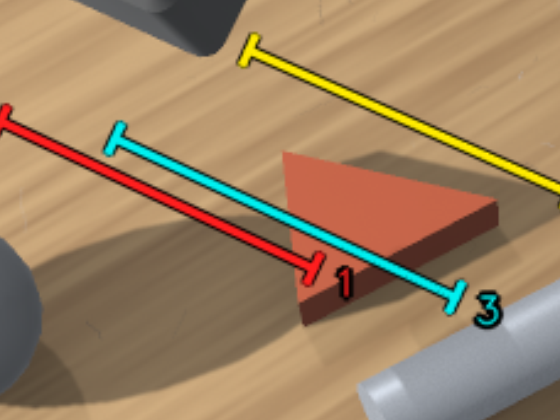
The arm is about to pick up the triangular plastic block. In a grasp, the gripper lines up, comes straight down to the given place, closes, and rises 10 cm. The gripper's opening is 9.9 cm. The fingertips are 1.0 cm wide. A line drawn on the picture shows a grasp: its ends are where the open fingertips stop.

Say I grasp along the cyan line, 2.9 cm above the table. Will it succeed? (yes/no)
no
